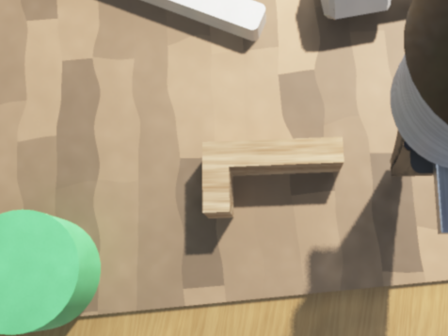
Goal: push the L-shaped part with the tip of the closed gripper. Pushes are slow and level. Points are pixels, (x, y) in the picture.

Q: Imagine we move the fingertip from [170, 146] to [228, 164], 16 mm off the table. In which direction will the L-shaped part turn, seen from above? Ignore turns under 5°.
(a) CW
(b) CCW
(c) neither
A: c
